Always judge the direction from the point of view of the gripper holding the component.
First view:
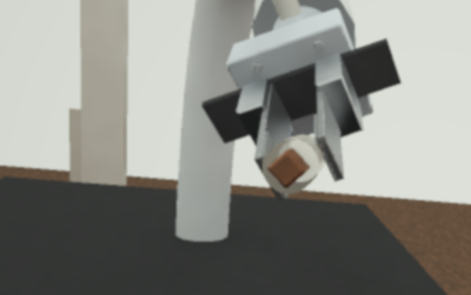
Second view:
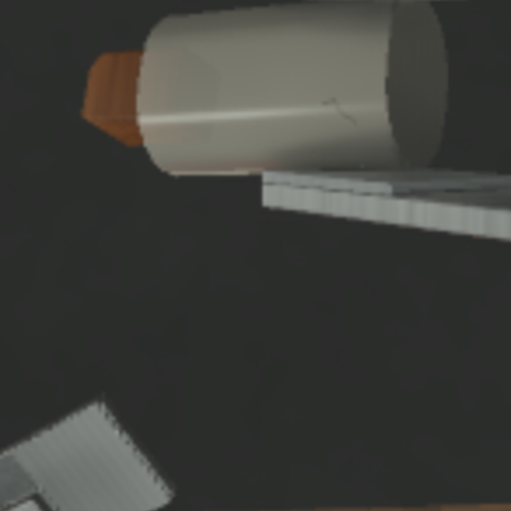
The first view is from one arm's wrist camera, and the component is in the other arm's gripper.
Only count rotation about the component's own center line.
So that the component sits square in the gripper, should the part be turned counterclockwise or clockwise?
Counterclockwise

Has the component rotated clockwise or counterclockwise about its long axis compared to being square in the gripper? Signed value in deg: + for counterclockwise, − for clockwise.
-22
